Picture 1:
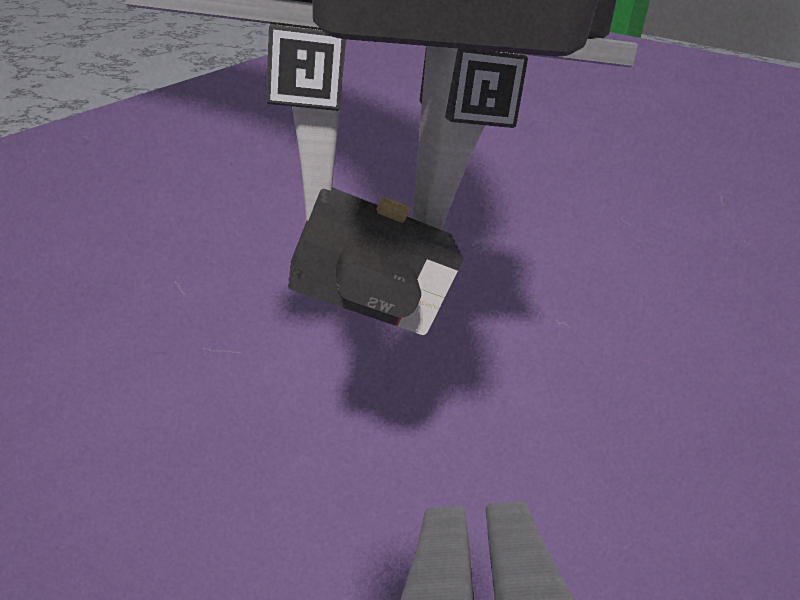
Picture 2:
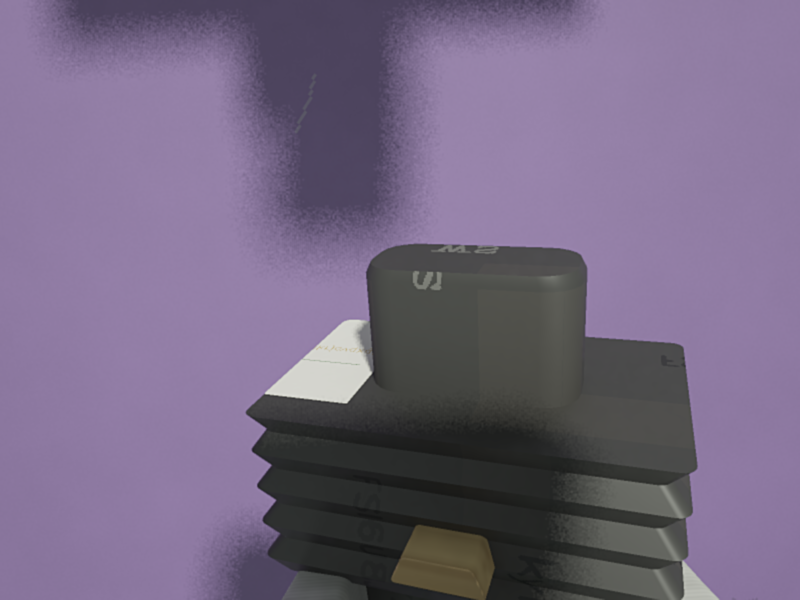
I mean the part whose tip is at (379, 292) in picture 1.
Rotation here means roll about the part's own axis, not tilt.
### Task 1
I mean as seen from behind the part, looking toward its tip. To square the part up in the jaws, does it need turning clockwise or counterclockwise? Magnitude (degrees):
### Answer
17° clockwise
